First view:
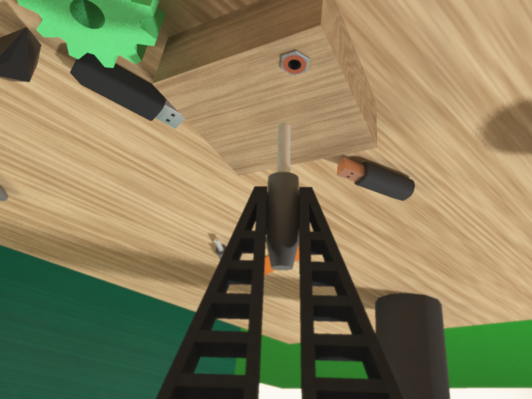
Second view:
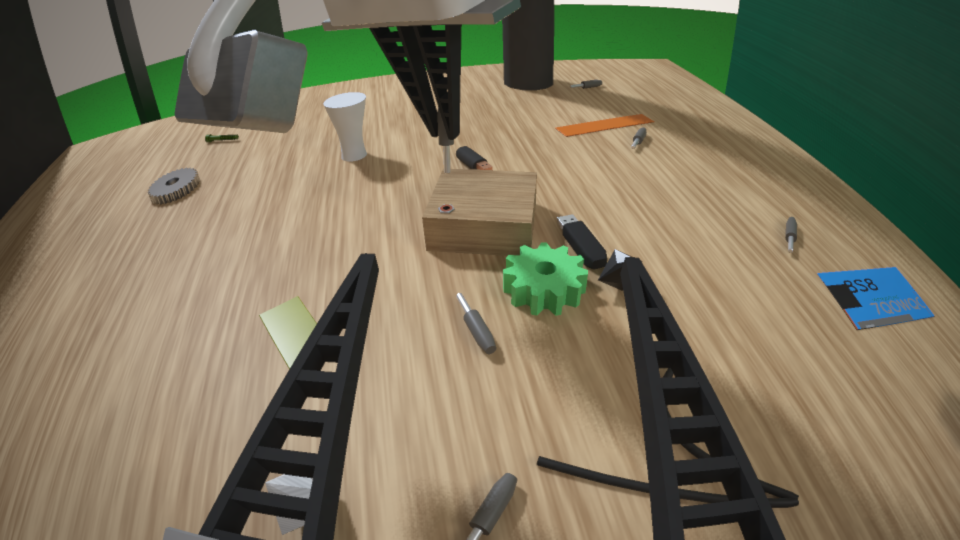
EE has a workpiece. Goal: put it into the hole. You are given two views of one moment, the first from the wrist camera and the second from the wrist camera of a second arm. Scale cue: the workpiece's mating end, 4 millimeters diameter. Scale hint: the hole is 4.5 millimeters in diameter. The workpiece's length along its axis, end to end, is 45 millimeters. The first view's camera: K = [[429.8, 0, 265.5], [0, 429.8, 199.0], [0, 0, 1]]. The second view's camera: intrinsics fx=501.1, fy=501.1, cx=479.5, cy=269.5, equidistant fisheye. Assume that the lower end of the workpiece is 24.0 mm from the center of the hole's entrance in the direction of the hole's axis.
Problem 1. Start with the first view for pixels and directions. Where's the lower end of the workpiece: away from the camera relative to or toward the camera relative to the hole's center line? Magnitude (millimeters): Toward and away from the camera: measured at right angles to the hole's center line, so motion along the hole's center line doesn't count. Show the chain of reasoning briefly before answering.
The first view: tip at [284, 124], hole at [294, 64]
The second view: tip at [447, 172], hole at [446, 208]
Let g be the gap along the axis, d the offset away from the first view's camera, and s the offset to the right in the first view
s ≈ -1.0 mm
In the first view it looks 17.9 mm out along the axis: 0.67 g + 0.74 d = 17.9
In the second view it looks 2.4 mm across the axis (right is positive): 0.69 d - 0.72 s = 2.4
Solving: g = 24.0 mm, d = 2.4 mm
Final answer: Away, 2.4 mm
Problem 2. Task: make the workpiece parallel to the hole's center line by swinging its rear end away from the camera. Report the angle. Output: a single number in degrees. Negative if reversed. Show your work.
If it were straight, the workpiece would be seen about 50° from end-on
It's seen about 59° from end-on
Its rear end leans 59 - 50 = 9° away from the camera, so its tip points toward the camera
Final answer: -9
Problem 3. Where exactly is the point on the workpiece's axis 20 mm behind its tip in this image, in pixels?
[283, 184]
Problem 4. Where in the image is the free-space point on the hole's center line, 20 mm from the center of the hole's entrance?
[289, 110]
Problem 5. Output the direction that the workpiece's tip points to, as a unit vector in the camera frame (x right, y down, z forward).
[0.03, -0.93, 0.36]
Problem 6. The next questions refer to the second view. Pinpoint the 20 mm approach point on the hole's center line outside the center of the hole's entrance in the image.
[443, 180]
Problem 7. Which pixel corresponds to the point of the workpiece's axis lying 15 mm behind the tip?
[446, 148]
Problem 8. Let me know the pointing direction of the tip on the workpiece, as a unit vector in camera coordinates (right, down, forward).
[0.01, 0.87, 0.49]
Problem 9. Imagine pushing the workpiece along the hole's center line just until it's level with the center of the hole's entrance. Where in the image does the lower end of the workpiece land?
[450, 206]
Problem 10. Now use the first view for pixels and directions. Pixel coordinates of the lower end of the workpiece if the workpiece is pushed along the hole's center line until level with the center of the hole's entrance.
[290, 69]
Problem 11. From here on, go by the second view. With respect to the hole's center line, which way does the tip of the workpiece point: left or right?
Left
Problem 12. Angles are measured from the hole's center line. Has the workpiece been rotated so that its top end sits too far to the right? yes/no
yes
